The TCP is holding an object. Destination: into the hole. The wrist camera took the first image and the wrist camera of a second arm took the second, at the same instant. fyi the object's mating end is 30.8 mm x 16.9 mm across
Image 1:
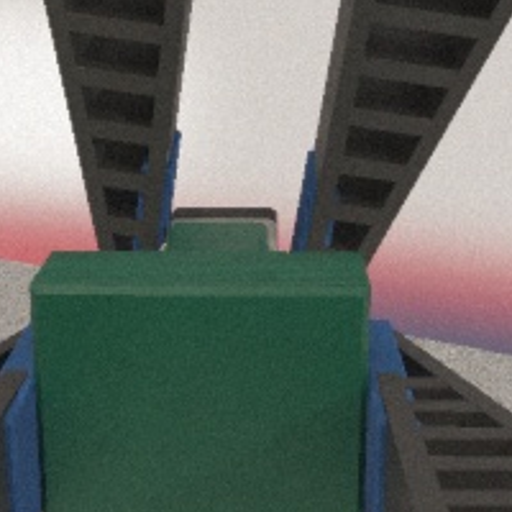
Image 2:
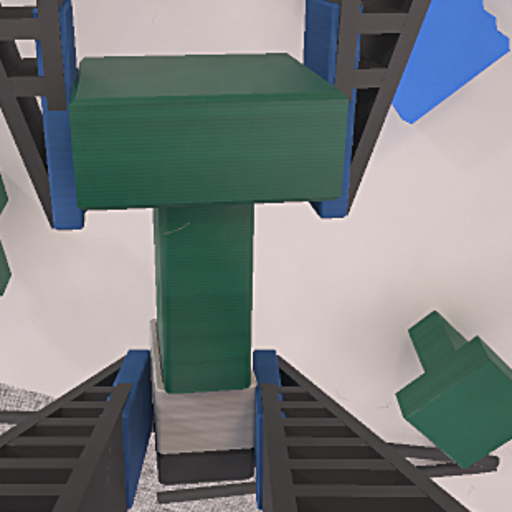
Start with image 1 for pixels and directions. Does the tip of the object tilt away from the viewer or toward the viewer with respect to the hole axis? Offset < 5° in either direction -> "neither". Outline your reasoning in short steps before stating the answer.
If it were straight, the object would be seen about 21° from end-on
It's seen about 19° from end-on
Its rear end leans 21 - 19 = 2° toward the viewer, so its tip points away from the viewer
Final answer: neither

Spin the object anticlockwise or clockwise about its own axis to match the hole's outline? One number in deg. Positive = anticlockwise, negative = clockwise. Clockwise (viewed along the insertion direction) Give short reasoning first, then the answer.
Across its tip, its midline runs from [172, 305] to [267, 306]
Matched to the hole, that would run from [172, 305] to [267, 306]
So it's rolled about 0°
Final answer: 0

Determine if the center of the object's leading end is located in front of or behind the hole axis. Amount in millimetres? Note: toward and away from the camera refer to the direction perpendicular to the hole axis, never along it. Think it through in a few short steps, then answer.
Image 1: tip at [219, 306], hole at [219, 334]
Image 2: tip at [200, 351], hole at [198, 348]
Let g be the gap along the axis, d the offset away from image 1's camera, and s the offset to the right in image 1
s ≈ -0.6 mm
In image 1 it looks -5.0 mm out along the axis: 0.39 g + 0.92 d = -5.0
In image 2 it looks -0.7 mm out along the axis: 0.89 g + 0.46 d + 0.02 s = -0.7
Solving: g = 2.6 mm, d = -6.5 mm
Final answer: 6.5 mm in front

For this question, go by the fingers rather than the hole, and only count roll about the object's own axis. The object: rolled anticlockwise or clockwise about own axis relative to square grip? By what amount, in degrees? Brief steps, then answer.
Across its tip, its midline runs from [172, 305] to [267, 306]
Square in the fingers, that would run from [172, 305] to [267, 306]
So it's rolled about 0°
Final answer: 0°
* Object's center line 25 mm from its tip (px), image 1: [213, 356]
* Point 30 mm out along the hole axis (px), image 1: [208, 407]
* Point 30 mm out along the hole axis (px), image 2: [198, 217]
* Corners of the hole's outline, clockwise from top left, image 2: [155, 320], [228, 316], [250, 381], [162, 386]
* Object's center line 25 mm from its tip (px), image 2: [199, 241]
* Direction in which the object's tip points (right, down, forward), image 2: [0.00, 0.90, 0.44]
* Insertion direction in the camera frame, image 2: [0.00, 0.92, 0.39]
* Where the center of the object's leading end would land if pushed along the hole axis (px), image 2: [200, 362]
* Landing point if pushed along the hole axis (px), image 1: [220, 300]
